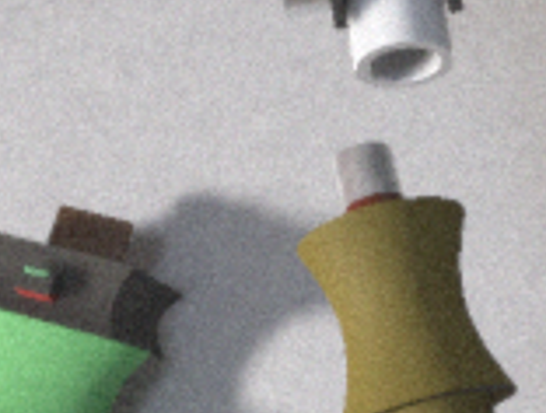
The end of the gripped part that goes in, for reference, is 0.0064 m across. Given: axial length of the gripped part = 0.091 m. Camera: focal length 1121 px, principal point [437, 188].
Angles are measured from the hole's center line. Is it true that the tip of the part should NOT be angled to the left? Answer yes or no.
yes
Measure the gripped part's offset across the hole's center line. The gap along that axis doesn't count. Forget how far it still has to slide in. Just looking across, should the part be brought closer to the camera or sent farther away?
closer
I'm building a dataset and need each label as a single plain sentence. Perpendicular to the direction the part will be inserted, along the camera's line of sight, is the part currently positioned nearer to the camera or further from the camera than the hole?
It is positioned further from the camera.
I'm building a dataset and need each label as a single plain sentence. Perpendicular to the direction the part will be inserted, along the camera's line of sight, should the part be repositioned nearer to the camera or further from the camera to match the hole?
It should be repositioned nearer to the camera.
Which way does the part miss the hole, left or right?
left
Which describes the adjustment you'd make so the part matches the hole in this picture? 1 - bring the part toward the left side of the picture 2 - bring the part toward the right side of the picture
2
